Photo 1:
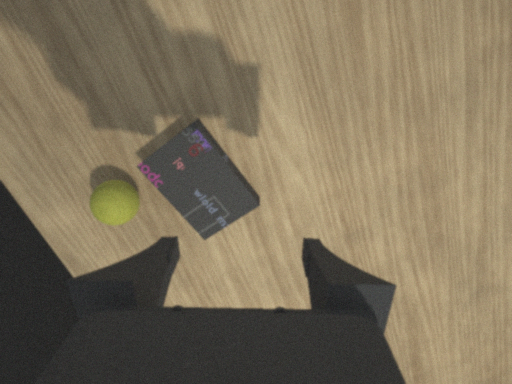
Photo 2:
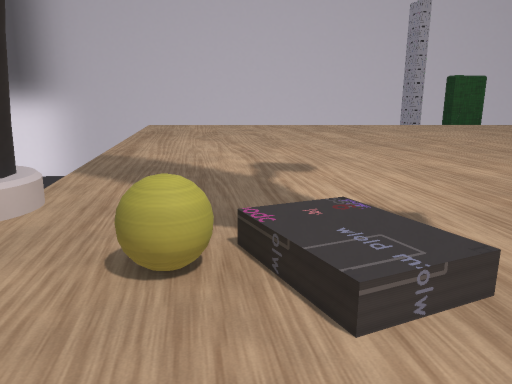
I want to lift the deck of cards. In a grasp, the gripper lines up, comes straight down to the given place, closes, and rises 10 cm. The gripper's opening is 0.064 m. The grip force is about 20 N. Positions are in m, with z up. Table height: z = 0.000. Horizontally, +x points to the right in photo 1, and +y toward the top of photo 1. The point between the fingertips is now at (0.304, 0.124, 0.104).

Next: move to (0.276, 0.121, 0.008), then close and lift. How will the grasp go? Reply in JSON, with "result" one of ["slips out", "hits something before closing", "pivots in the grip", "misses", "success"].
{"result": "hits something before closing"}

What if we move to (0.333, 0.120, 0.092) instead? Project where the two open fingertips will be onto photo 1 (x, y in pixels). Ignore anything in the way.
(237, 241) and (352, 243)

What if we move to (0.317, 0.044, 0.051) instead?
(223, 293) and (303, 294)

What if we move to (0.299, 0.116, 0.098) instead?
(175, 252) and (291, 253)

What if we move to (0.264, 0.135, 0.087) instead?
(114, 212) and (227, 213)
